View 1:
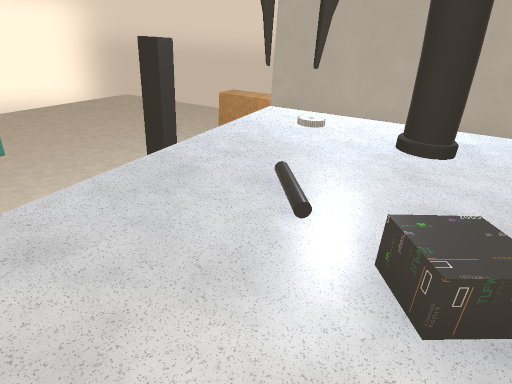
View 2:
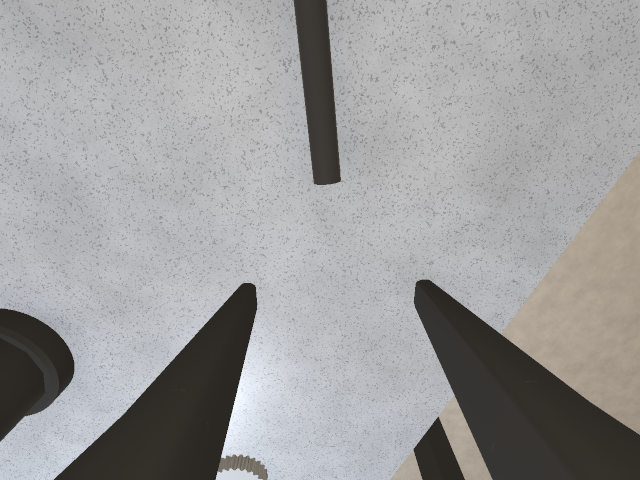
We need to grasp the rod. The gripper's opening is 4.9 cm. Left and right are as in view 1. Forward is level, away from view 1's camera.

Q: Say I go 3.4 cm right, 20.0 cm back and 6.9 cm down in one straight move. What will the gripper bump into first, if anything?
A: Nothing
